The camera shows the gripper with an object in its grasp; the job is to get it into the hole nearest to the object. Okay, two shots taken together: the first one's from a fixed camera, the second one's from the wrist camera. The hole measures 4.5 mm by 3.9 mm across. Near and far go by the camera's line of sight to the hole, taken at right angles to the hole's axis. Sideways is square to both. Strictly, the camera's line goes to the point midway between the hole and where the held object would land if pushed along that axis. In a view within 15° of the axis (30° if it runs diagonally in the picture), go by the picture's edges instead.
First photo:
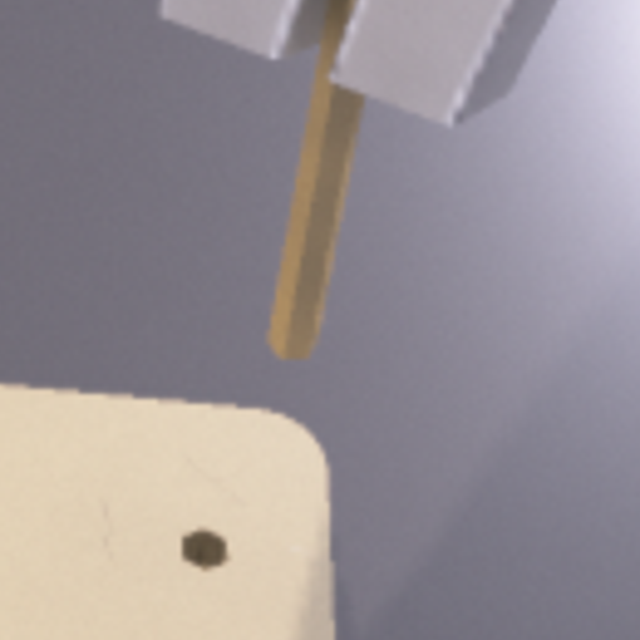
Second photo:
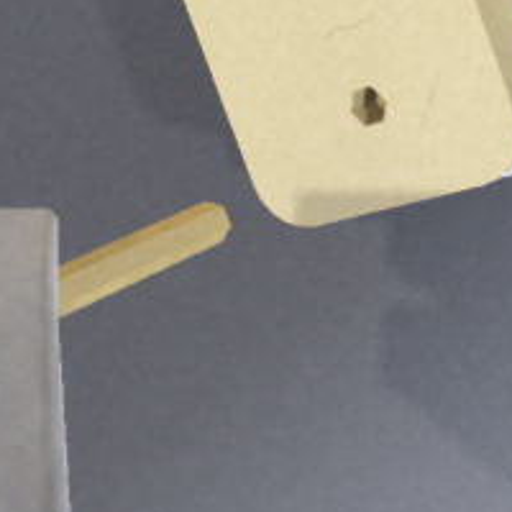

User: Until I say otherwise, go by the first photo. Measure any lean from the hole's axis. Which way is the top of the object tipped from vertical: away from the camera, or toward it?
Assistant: toward

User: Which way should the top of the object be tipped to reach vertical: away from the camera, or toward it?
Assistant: away

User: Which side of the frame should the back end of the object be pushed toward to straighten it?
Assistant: Right
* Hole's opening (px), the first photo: [204, 549]
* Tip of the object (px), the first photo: [291, 343]
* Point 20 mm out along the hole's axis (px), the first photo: [245, 409]
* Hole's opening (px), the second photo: [368, 106]
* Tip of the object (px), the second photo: [214, 220]
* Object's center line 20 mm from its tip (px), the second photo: [77, 283]
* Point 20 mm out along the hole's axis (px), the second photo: [264, 167]
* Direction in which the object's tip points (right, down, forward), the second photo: [0.63, -0.30, 0.71]
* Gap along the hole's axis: 29.4 mm
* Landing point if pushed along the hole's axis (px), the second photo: [372, 126]
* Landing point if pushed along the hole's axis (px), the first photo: [229, 555]

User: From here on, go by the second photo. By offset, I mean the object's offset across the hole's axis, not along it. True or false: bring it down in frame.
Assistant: False

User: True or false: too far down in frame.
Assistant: True
